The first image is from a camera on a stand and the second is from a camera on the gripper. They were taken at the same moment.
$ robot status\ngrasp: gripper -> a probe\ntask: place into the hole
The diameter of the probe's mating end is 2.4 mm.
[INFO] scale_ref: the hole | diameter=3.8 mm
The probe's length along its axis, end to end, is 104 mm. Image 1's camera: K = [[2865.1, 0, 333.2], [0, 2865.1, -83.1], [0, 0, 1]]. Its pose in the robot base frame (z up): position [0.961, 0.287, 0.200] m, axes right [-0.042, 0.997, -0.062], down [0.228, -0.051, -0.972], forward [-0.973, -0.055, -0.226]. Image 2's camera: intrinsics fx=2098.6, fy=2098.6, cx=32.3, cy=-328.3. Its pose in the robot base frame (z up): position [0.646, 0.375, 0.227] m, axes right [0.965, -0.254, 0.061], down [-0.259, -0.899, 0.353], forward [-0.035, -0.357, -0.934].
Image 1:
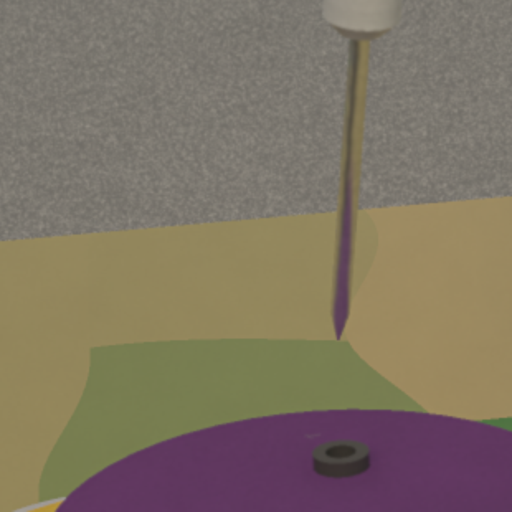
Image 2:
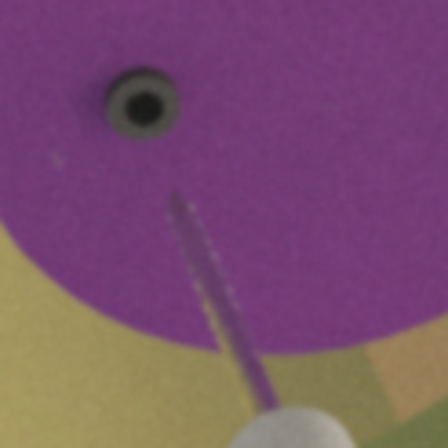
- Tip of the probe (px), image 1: (338, 339)
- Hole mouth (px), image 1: (340, 451)
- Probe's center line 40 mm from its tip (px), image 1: (360, 27)
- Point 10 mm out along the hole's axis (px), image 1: (335, 374)
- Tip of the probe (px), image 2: (172, 193)
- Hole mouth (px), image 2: (144, 109)
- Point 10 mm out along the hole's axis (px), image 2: (156, 170)
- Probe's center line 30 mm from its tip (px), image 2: (250, 377)
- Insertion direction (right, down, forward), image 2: [-0.06, -0.35, 0.93]
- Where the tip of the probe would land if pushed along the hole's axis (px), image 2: (153, 100)
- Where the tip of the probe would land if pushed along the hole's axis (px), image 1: (345, 454)

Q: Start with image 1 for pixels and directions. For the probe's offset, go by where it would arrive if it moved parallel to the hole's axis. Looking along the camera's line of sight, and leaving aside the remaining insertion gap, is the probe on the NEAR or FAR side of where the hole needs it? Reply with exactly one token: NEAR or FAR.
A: NEAR

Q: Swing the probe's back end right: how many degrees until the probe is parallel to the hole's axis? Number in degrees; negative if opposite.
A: -7

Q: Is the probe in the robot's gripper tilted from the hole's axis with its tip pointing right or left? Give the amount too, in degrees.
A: Left, 7°

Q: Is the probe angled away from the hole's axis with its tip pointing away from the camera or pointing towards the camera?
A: Away

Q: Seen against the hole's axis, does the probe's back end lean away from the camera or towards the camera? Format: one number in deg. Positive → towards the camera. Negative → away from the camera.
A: 6

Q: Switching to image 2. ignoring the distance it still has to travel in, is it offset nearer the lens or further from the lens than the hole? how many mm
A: nearer the lens, 0.7 mm

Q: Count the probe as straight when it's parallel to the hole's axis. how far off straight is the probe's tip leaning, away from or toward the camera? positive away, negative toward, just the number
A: +8°

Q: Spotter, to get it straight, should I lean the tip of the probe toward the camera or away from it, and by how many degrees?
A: Toward the camera, 8°
